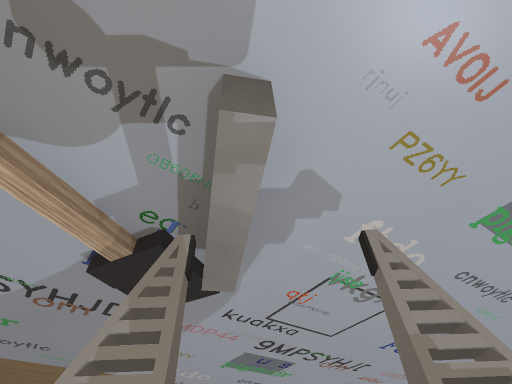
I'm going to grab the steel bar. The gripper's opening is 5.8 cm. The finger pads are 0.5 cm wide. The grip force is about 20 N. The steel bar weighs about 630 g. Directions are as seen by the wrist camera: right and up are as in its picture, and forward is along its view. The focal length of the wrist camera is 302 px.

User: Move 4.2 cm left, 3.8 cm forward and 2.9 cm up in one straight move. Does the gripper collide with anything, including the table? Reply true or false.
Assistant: true

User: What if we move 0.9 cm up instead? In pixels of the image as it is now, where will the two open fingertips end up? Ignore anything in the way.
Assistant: (195, 213) and (359, 209)

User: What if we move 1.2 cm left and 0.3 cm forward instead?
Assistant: (163, 237) and (322, 233)
